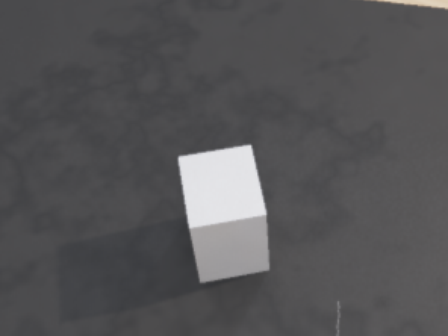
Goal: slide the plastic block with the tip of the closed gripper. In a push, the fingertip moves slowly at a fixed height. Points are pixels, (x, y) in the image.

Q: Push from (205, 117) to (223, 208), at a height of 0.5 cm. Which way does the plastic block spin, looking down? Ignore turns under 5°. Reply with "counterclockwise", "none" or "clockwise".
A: none
